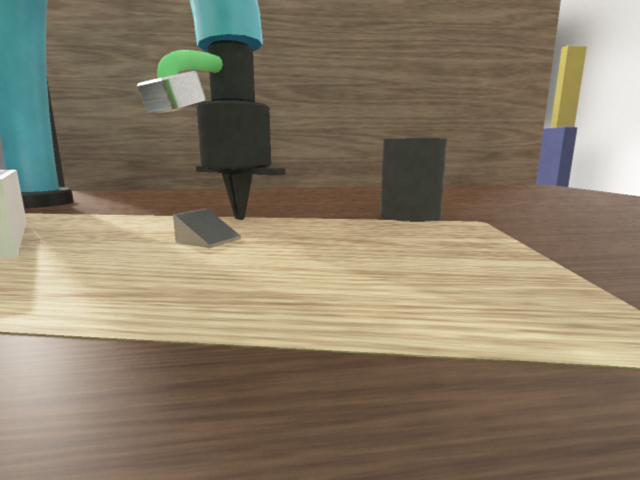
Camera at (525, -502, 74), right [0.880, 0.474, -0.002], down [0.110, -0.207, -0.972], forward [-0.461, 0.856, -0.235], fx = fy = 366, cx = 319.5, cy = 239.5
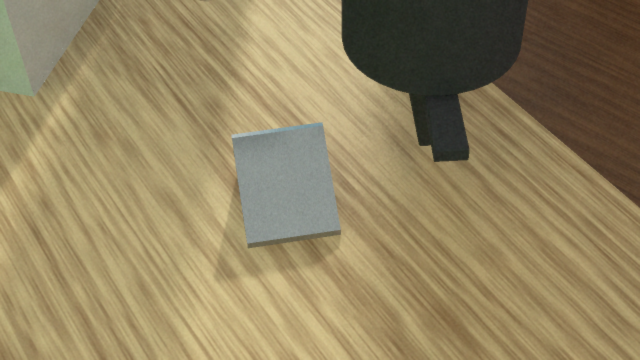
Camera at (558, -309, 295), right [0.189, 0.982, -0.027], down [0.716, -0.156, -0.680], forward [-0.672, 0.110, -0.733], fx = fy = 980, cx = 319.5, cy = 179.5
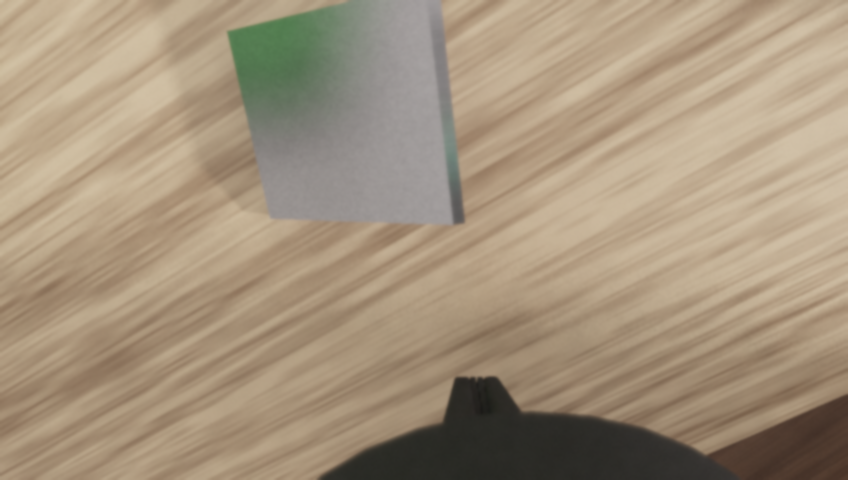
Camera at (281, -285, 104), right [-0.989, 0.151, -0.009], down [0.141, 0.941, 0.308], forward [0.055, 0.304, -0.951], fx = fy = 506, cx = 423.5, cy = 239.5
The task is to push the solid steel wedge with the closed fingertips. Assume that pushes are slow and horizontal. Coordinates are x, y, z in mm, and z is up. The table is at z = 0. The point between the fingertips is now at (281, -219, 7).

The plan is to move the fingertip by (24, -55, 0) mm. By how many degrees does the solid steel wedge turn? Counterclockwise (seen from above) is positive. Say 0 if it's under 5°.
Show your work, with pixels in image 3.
The push goes from (476, 384) to (316, 157).
In image 3, it goes mostly up.
The center of mass is at (370, 115).
The push's line passes left of the center of mass.
Pushing up, left of the center of mass, turns it clockwise.
Answer: -21

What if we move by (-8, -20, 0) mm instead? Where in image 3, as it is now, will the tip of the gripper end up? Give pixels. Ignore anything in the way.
(500, 297)
